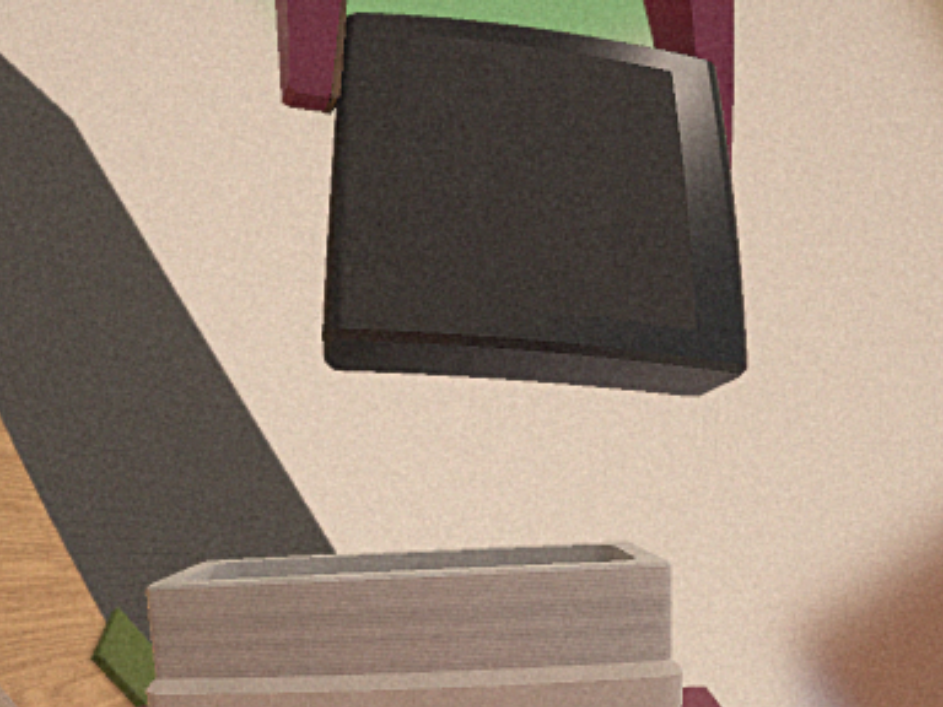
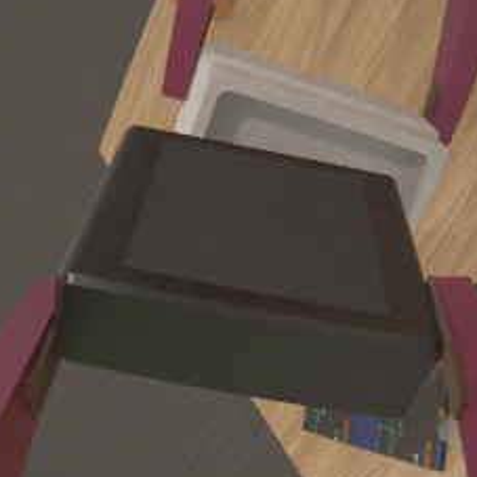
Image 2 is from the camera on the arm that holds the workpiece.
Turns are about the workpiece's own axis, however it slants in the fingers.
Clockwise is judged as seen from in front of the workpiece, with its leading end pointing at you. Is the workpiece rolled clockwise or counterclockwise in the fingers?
counterclockwise
